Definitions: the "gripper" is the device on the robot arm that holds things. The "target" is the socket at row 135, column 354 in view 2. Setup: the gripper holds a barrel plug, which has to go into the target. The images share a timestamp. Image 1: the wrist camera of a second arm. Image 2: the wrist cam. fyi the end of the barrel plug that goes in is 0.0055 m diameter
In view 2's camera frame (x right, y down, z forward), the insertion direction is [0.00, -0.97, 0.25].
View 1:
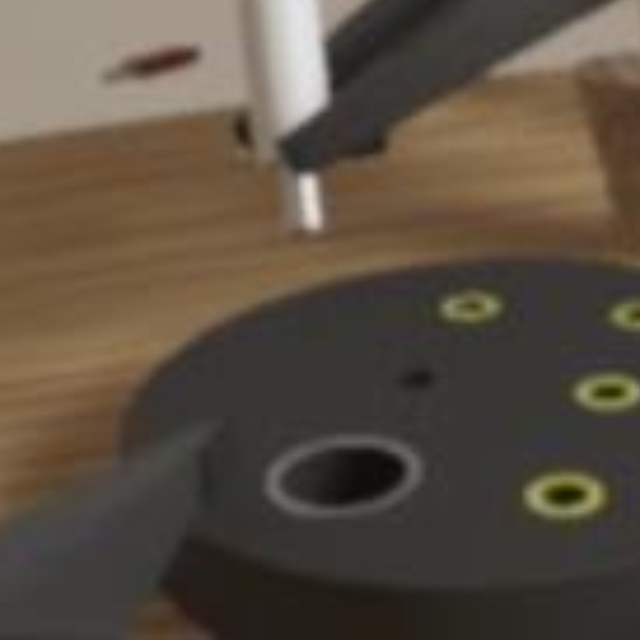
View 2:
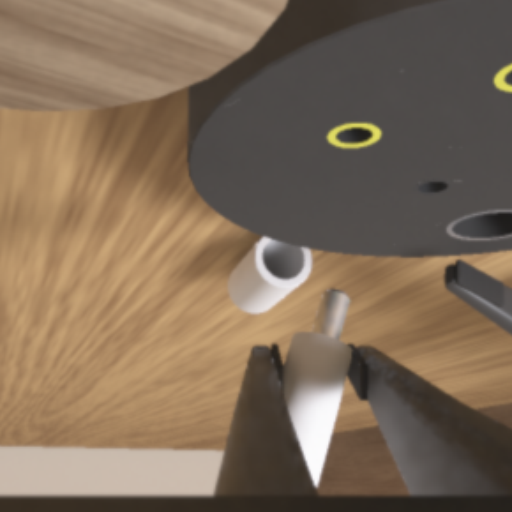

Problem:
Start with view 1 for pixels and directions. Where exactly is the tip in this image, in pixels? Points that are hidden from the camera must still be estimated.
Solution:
[306, 233]
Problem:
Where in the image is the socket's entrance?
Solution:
[470, 307]
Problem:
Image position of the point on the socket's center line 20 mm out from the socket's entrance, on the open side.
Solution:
[462, 191]
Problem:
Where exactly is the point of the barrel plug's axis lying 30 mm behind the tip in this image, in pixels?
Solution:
[279, 37]
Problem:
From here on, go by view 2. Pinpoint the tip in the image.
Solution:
[337, 293]
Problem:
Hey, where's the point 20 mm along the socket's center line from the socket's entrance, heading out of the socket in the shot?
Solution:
[359, 250]
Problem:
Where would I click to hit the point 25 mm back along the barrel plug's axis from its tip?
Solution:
[302, 414]
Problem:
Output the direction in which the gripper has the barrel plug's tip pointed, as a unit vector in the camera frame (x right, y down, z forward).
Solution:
[0.30, -0.89, 0.34]
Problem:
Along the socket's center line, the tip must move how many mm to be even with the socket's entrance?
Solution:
19.5 mm
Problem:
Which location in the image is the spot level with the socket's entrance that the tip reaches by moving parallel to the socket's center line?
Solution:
[333, 199]
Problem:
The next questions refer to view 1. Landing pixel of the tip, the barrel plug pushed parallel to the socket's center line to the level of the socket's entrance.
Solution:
[320, 353]
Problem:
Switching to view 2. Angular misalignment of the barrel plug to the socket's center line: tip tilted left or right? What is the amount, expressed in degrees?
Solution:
right, 16.4 degrees
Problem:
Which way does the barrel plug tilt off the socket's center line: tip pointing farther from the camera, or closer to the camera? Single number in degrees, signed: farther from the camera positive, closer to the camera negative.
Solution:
8.9
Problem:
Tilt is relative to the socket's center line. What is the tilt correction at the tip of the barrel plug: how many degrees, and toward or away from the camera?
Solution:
8.9° toward the camera
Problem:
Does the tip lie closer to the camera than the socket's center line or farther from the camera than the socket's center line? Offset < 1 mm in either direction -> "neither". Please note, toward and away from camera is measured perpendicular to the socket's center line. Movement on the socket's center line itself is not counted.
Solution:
farther
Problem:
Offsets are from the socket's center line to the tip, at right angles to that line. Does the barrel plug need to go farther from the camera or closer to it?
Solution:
Closer to the camera, by 27.8 mm.
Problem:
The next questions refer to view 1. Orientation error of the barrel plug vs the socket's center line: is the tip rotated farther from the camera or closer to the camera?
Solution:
closer
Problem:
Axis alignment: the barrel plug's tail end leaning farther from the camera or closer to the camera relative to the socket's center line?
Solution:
farther
